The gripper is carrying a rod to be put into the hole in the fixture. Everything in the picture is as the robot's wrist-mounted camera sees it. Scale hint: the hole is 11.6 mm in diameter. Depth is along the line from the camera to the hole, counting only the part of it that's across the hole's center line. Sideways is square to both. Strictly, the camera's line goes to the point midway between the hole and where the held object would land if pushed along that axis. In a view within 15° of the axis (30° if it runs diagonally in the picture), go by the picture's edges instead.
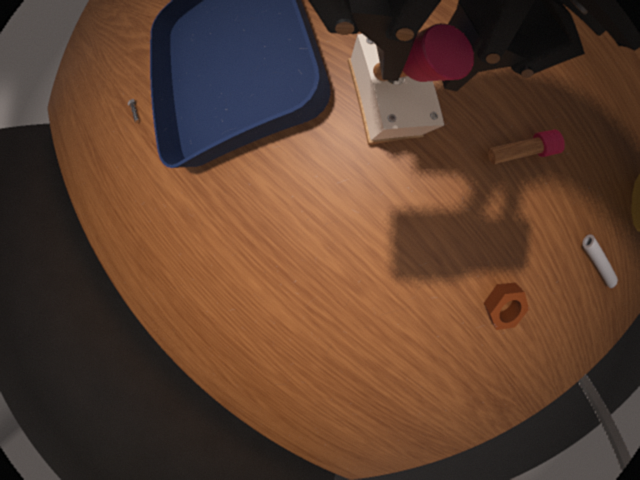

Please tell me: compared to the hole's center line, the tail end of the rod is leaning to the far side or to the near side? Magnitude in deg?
Near side, 16 deg
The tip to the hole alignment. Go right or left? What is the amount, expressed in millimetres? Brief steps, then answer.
Tip at (382, 71), hole at (394, 74)
Gap along the axis ≈ 2.0 mm
Pushed straight in, it lands at (382, 73)
Its miss has a component of 11.2 px left
Scale that way ≈ 1.91 px/mm
Offset = 11.2 / 1.91 = 5.9 mm
=> Right, 5.9 mm
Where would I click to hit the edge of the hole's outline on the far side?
(398, 68)
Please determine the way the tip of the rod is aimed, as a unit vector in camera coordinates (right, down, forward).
[-0.05, -0.54, 0.84]
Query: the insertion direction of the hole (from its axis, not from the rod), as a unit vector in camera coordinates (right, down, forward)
[-0.01, -0.23, 0.97]
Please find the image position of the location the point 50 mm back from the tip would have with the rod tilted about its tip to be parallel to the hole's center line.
(418, 15)
